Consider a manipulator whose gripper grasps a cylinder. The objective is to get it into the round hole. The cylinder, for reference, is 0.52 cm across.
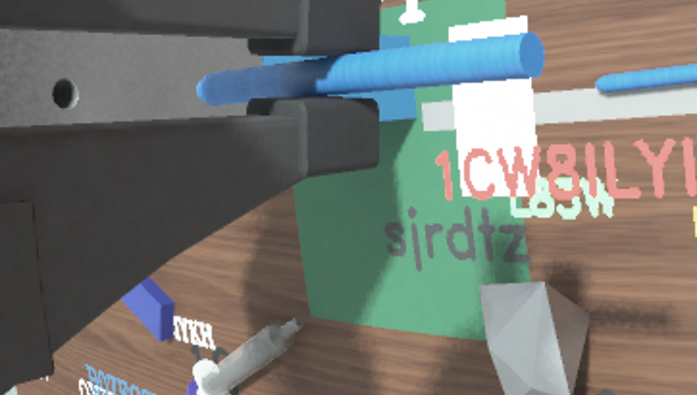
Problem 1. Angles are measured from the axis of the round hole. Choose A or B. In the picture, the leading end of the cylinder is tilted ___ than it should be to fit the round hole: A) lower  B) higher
B
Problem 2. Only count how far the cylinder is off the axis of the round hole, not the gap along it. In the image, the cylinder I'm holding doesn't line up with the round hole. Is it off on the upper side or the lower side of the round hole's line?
lower
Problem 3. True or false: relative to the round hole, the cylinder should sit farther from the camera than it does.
False
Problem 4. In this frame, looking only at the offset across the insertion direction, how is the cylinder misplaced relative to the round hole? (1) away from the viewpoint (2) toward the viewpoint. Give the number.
1
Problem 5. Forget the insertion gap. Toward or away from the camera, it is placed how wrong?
Too far away from the camera
